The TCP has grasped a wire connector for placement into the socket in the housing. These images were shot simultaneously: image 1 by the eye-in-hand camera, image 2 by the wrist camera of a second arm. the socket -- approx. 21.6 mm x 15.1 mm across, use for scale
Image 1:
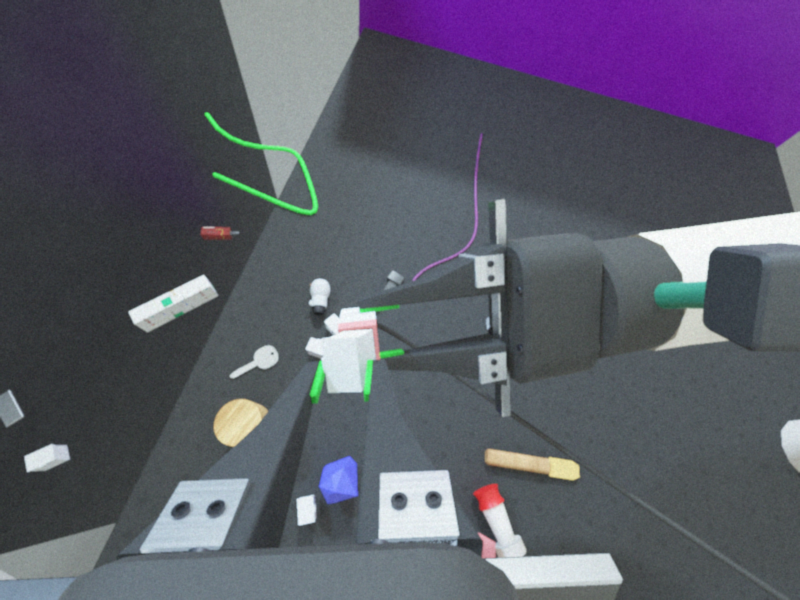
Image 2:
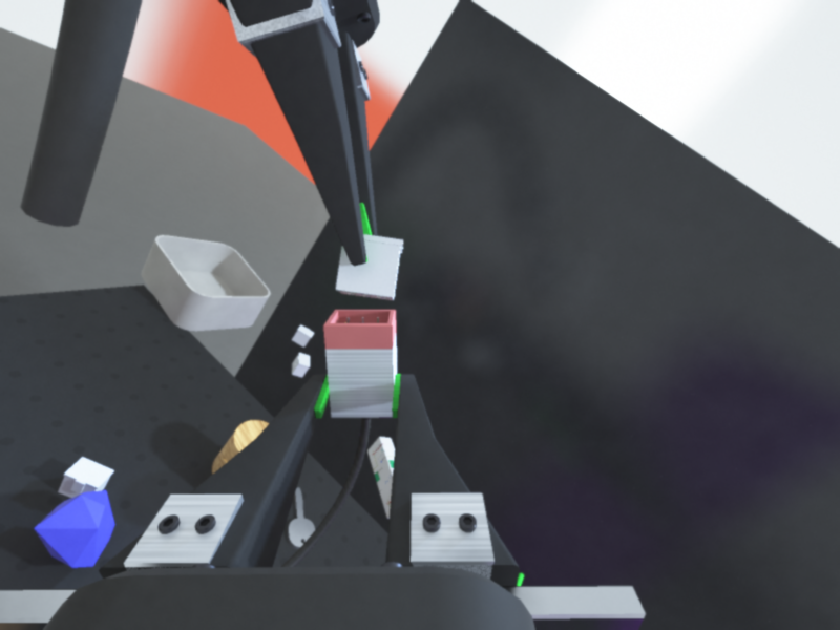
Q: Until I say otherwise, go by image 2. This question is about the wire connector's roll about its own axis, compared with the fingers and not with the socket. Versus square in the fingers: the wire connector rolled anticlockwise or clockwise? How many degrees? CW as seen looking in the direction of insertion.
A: Anticlockwise, 5°

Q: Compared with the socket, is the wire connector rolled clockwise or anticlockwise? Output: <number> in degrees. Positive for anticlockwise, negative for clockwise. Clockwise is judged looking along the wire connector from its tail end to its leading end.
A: 2

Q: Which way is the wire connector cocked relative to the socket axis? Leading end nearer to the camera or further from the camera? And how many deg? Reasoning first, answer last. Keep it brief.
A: If it were straight, the wire connector would be seen about 75° from end-on
It's seen about 94° from end-on
Its tail end leans 94 - 75 = 19° further from the camera, so its leading end points nearer to the camera
Answer: Nearer, 19°

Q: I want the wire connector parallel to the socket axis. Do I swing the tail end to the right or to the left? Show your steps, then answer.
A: Leading end at [366, 295]
20 mm back along its center line: [373, 244]
If it were straight, that would be at [363, 242]
The difference has a component of 9.8 px to the right
At about 2.68 px/mm, that's 9.8 / 2.68 = 3.7 mm
Its tail end leans asin(3.7 / 20) = 11° that way, so its leading end points to the left
Answer: Left
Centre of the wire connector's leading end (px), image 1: [360, 352]
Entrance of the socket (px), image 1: [359, 350]
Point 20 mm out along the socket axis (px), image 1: [359, 366]
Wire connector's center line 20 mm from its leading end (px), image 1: [342, 364]
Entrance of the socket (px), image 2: [361, 316]
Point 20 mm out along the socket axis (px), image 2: [359, 266]
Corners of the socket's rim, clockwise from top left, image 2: [337, 311], [390, 311], [387, 323], [329, 323]
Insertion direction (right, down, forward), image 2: [0.00, 0.95, 0.31]
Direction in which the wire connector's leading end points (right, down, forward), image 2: [-0.13, 0.99, -0.04]
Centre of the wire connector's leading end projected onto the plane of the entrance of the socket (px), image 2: [367, 317]
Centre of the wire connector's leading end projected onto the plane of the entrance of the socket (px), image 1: [360, 346]

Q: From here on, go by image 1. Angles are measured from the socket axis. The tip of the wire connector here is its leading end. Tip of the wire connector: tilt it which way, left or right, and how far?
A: 21° to the left
